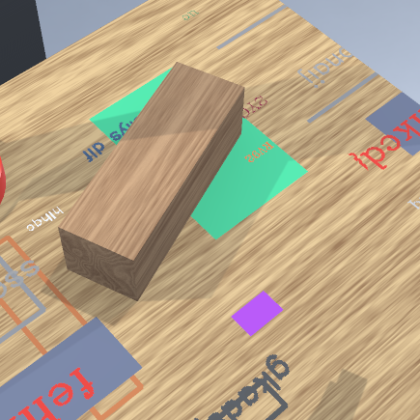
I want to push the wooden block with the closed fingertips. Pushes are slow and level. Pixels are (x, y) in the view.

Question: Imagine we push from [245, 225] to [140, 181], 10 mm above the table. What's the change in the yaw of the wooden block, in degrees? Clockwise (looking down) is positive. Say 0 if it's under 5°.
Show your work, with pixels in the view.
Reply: In the view, it goes mostly left.
The center of mass is at [158, 176]. Projected to the push's height, it's at [158, 189].
The push's line passes through the center of mass.
Pushing left, through the center of mass, slides it with almost no turn.
Answer: 0
